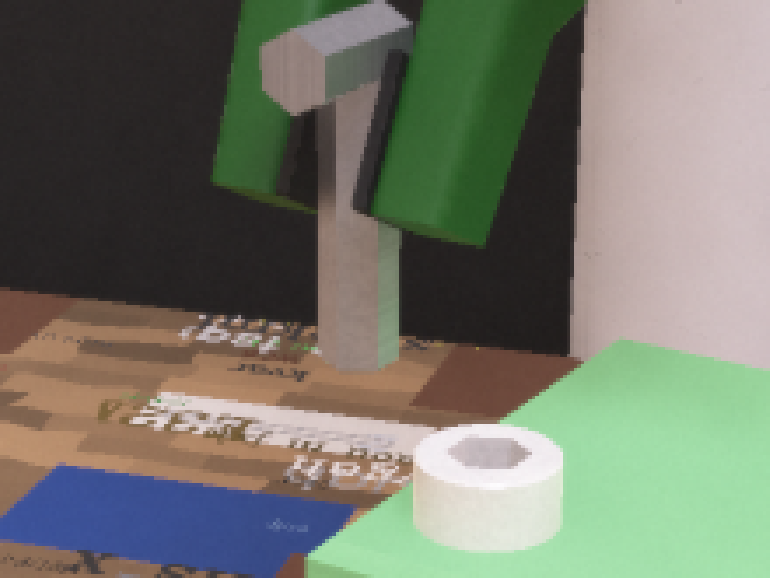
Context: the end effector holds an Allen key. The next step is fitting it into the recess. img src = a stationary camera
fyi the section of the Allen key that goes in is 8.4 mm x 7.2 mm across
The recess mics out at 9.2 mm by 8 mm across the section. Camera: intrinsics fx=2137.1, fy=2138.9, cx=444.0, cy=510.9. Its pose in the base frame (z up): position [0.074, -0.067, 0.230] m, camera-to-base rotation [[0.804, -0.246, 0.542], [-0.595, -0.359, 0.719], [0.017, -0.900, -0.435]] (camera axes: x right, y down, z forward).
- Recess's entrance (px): [489, 452]
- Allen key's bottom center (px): [359, 361]
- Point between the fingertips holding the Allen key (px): [346, 214]
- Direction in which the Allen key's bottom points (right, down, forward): [-0.02, 0.90, 0.44]
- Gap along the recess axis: 7.1 mm
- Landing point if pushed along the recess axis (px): [359, 423]

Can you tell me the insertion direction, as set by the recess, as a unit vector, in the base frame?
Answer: [0.00, 0.00, -1.00]

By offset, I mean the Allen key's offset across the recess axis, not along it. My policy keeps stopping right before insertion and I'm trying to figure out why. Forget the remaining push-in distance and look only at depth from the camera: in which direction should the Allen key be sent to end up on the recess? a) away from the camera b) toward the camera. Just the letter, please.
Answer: b

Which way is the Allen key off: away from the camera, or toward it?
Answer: away

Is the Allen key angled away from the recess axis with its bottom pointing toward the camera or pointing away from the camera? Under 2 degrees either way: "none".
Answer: none

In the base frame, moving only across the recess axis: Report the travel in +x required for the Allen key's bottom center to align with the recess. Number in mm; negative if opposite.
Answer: 6.9

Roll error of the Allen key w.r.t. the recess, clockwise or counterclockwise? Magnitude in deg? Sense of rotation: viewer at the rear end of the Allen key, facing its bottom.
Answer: 0 degrees

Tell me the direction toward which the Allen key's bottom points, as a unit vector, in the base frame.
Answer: [0.00, 0.00, -1.00]

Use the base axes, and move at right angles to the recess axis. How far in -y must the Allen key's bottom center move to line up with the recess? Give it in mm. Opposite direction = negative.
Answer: 13.8
